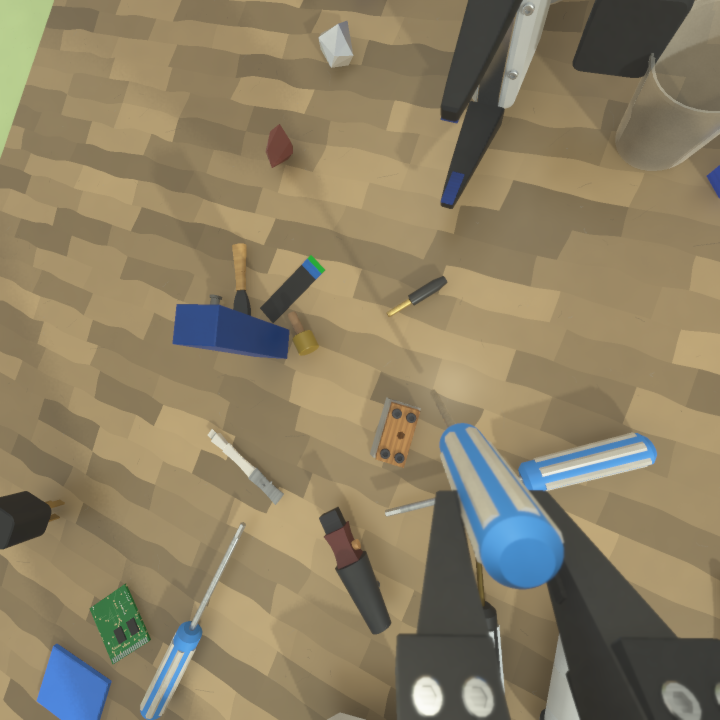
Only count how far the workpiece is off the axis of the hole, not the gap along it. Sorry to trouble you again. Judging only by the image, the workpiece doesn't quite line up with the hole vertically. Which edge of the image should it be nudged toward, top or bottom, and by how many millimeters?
Bottom, 27.1 mm

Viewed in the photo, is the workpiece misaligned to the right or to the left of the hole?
Right

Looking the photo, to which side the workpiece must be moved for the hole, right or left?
Left

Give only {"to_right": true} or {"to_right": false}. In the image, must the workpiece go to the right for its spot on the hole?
{"to_right": false}

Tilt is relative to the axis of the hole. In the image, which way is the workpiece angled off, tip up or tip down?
Tip up

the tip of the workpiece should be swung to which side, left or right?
left

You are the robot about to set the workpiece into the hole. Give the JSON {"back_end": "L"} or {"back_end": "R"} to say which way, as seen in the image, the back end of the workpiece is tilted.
{"back_end": "L"}
